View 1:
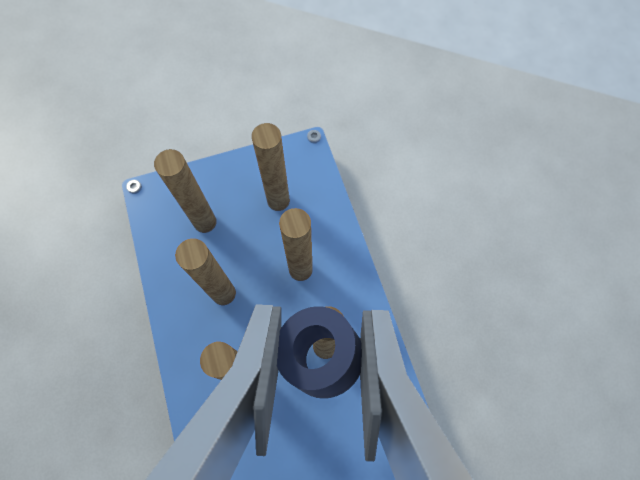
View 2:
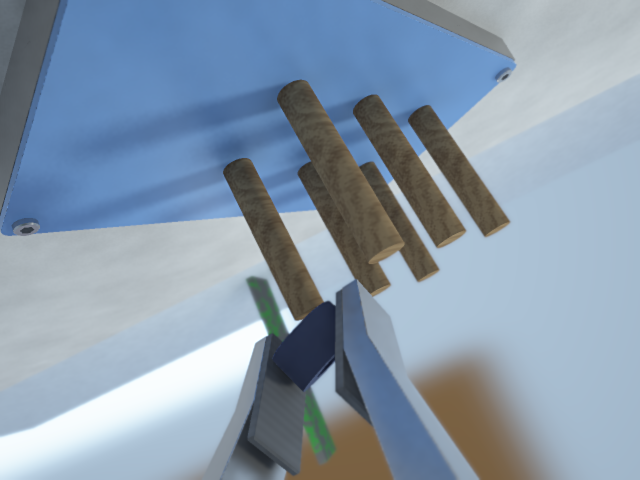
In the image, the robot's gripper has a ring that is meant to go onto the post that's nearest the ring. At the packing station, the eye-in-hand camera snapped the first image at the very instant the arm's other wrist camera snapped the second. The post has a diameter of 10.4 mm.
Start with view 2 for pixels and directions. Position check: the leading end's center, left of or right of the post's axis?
Left

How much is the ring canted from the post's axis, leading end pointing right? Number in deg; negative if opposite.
-19.1

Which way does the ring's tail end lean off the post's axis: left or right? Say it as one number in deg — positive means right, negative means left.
19.1

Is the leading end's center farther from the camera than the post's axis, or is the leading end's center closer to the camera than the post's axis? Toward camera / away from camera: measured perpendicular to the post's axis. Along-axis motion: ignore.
Closer

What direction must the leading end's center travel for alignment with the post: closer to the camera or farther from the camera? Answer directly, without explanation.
Farther

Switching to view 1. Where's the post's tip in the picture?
(328, 323)

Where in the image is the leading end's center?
(326, 358)

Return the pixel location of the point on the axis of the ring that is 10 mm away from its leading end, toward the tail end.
(315, 348)

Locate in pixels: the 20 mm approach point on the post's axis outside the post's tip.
(330, 310)

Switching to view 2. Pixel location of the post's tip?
(310, 312)

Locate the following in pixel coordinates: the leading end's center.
(301, 330)

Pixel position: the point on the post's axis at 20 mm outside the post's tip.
(341, 374)

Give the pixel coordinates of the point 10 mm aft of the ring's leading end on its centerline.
(327, 355)

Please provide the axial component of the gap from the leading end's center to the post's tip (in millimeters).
5.0 mm

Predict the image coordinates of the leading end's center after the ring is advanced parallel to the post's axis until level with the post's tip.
(293, 314)

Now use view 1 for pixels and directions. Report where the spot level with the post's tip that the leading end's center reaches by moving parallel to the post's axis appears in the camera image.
(325, 359)
